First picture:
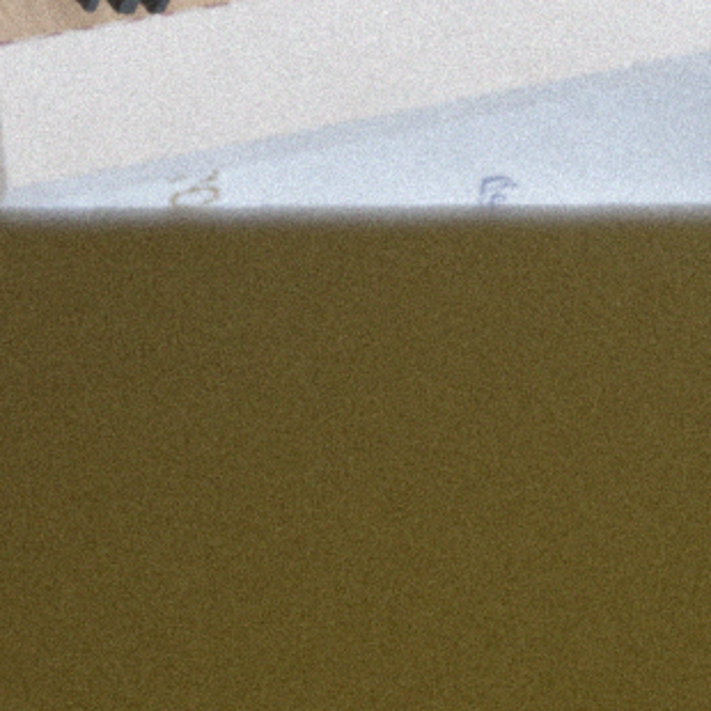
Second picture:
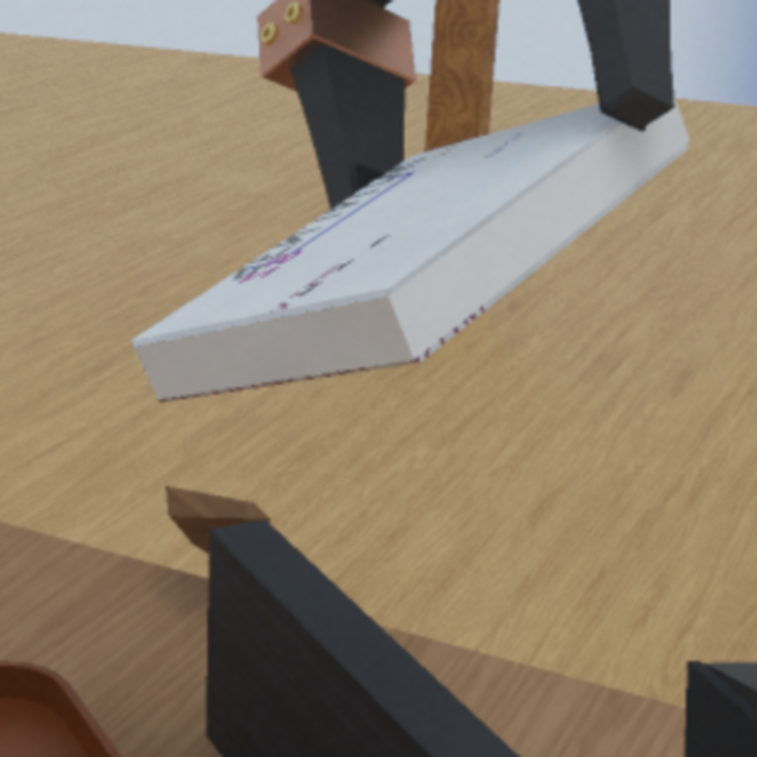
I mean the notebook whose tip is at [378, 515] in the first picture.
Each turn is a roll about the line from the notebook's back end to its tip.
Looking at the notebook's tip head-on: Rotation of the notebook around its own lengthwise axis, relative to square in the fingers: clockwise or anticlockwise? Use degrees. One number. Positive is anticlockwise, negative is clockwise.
-15
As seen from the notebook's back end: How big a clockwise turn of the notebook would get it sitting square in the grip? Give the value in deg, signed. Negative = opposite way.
15
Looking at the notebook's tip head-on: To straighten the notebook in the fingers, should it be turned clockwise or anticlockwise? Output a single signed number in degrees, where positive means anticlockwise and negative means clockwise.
15
